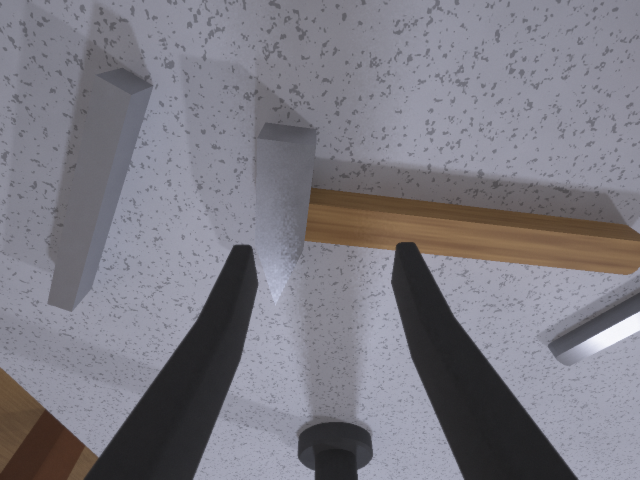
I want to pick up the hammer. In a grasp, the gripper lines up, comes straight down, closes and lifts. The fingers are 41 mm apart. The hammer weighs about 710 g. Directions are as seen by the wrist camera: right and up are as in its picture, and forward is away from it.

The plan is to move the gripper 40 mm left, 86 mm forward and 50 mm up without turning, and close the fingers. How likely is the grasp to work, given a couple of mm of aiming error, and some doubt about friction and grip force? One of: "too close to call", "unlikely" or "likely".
unlikely

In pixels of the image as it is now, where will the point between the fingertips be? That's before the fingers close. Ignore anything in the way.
(251, 165)

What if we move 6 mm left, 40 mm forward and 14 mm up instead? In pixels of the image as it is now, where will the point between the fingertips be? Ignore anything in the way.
(309, 225)

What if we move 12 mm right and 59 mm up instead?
(362, 66)

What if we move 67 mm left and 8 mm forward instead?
(117, 263)
